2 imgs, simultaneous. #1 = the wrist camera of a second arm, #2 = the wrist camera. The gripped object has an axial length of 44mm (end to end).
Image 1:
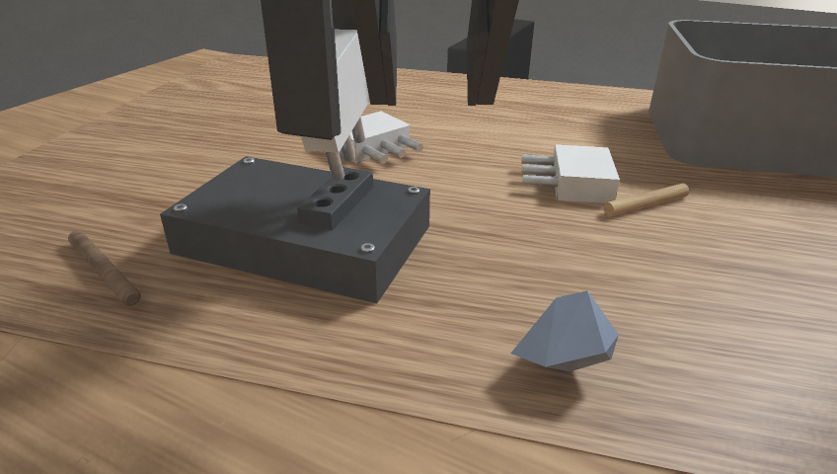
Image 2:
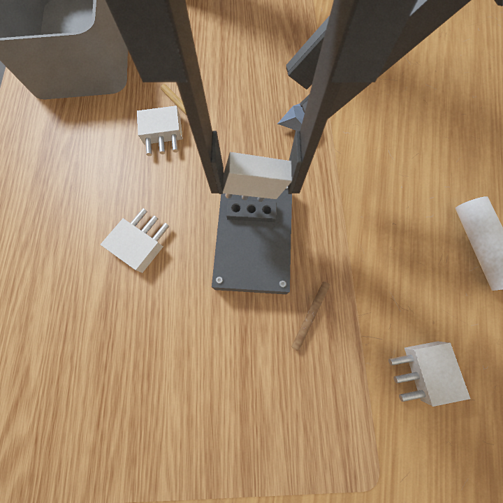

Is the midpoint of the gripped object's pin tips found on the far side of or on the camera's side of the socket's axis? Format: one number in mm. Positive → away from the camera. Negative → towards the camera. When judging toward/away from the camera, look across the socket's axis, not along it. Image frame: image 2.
4
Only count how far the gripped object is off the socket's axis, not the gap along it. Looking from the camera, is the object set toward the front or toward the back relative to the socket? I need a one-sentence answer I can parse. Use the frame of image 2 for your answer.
It is set toward the back.
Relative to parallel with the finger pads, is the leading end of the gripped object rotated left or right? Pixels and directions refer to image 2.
Left
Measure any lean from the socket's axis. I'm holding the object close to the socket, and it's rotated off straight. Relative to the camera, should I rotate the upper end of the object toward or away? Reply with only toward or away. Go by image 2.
away
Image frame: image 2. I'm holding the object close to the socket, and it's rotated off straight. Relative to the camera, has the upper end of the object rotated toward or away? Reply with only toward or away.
toward
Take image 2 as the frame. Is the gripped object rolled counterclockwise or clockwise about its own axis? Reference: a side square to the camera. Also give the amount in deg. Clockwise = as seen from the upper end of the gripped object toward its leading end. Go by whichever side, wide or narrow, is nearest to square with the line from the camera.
26 degrees counterclockwise
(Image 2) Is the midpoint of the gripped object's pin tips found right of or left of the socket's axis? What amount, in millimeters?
5 mm left
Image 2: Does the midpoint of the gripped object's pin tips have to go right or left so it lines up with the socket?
Right
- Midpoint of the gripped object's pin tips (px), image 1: [349, 157]
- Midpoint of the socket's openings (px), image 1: [337, 188]
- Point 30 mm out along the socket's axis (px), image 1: [331, 116]
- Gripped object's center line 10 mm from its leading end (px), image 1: [344, 136]
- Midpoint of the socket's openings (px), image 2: [251, 208]
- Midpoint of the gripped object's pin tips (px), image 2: [244, 197]
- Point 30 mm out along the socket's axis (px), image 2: [251, 189]
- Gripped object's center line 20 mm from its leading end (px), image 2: [251, 185]
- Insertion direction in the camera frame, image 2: [0.00, 0.26, 0.97]
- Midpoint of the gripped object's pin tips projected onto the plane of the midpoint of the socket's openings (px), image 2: [245, 204]
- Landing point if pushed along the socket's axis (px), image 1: [351, 184]
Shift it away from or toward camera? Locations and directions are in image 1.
Toward
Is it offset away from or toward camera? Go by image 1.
Away
